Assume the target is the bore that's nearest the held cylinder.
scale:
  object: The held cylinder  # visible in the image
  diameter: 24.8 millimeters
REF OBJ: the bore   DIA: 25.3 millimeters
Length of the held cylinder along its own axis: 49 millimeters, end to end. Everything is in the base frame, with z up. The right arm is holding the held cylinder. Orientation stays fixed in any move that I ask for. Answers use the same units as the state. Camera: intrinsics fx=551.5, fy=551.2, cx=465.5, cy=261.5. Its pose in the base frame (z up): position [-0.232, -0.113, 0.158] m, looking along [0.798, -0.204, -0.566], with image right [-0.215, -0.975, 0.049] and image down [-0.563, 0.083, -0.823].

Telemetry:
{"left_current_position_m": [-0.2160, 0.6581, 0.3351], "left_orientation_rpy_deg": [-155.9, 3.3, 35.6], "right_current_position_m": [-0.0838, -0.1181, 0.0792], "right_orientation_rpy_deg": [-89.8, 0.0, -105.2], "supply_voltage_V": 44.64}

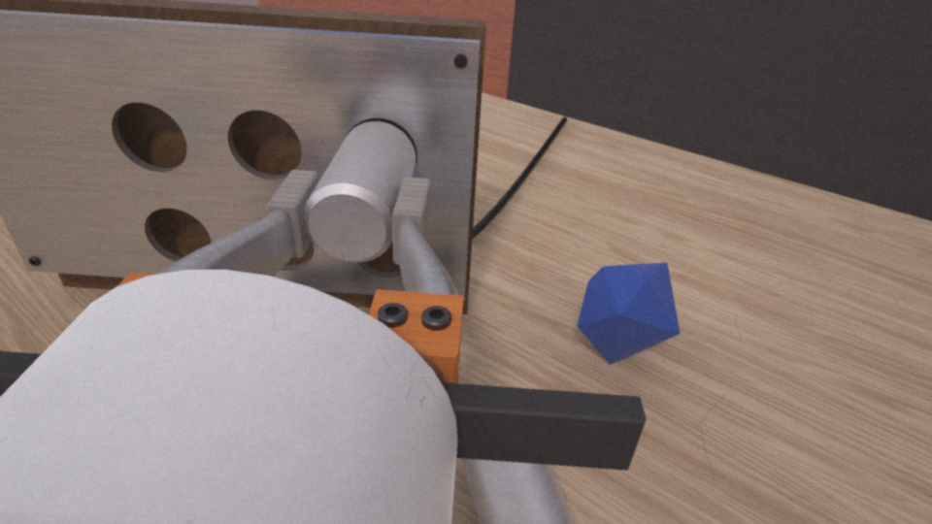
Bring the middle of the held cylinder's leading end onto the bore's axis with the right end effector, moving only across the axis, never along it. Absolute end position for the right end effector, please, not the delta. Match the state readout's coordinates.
[-0.0838, -0.1181, 0.0792]

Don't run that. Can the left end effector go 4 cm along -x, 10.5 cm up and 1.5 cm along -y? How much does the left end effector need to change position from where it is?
[-0.0400, -0.0150, 0.1050]
